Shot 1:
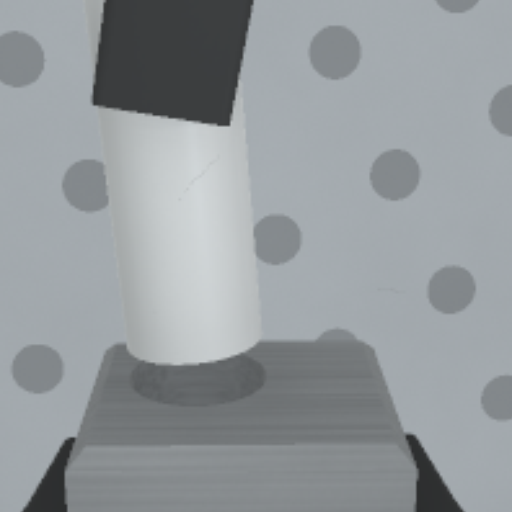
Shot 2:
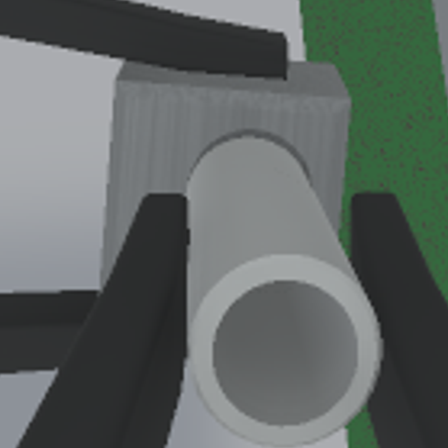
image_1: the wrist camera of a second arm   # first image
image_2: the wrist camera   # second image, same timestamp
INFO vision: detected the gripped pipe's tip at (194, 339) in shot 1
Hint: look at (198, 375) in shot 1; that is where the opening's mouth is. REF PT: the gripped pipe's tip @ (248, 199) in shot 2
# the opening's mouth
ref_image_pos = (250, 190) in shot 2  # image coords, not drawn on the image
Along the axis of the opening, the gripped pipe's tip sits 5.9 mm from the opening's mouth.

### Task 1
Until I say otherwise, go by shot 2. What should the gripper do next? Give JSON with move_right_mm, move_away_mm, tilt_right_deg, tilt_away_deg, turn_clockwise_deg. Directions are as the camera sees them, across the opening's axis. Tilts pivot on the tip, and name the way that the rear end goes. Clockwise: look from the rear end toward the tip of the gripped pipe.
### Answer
{"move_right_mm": 0.4, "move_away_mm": 0.4, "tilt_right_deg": -3, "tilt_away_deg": 4, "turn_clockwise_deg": 0}
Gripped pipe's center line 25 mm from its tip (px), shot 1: (176, 165)
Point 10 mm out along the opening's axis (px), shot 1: (196, 310)
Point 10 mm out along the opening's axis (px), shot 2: (251, 210)
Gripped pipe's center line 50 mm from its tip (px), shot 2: (273, 303)
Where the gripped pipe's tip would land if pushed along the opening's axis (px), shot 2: (247, 188)
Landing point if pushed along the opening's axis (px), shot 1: (195, 376)
